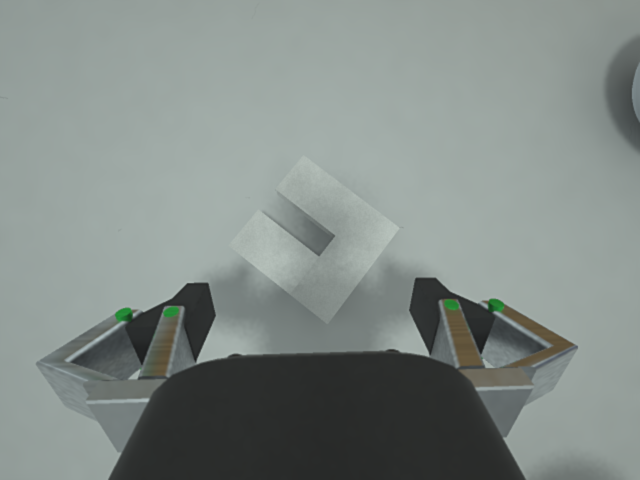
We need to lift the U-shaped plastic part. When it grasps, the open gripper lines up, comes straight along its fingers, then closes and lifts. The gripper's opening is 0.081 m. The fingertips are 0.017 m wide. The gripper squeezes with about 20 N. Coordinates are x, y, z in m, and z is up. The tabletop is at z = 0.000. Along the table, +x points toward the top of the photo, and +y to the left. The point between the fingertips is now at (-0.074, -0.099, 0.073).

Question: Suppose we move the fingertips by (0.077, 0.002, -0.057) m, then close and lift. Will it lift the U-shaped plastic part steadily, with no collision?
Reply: No

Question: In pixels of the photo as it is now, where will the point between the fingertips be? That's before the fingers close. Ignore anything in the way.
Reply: (310, 167)
